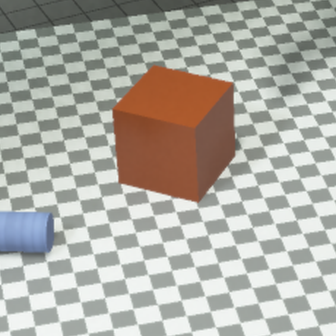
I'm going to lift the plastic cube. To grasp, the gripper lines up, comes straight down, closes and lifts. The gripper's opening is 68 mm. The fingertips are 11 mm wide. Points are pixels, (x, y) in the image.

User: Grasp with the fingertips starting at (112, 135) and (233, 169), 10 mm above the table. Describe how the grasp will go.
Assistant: It's held firmly, and lifts cleanly.
